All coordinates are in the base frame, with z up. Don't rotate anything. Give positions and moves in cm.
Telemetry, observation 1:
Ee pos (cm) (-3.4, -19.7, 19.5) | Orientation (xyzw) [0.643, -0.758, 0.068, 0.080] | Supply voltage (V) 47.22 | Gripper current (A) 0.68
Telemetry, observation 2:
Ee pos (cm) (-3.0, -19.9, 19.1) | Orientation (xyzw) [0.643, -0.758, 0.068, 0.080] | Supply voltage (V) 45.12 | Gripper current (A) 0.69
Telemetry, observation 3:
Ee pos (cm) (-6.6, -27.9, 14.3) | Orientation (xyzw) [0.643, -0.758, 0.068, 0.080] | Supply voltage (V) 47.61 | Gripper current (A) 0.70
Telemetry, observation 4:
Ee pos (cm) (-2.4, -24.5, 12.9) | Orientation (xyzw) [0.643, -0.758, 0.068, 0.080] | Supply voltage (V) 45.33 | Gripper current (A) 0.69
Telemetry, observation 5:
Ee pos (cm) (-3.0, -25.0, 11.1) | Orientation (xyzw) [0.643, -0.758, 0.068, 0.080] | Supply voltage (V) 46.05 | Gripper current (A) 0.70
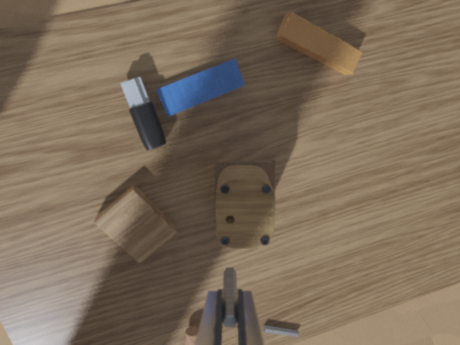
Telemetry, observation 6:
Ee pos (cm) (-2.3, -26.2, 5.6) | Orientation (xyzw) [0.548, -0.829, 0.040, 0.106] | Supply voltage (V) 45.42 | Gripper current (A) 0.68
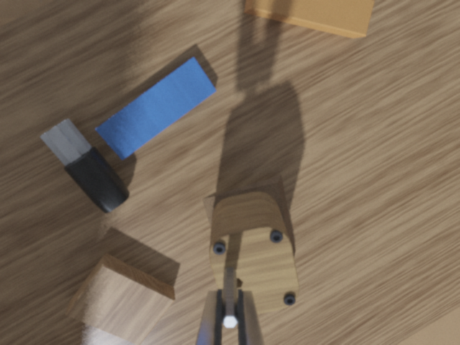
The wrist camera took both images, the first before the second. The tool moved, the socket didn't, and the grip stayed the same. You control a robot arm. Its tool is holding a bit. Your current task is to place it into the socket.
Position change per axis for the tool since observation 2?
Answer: (0.7, -6.3, -13.5)
